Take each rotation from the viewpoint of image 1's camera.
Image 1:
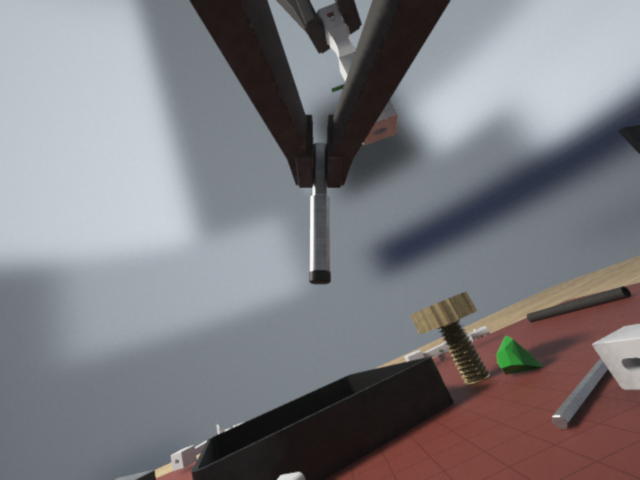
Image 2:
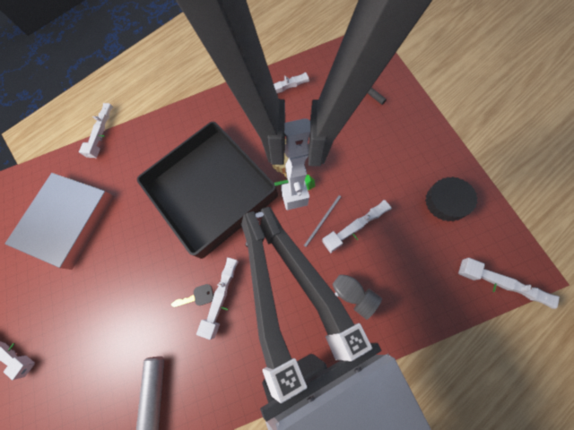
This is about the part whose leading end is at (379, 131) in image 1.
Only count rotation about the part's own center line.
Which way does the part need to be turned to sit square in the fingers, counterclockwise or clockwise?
Counterclockwise
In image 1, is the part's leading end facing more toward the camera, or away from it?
Toward
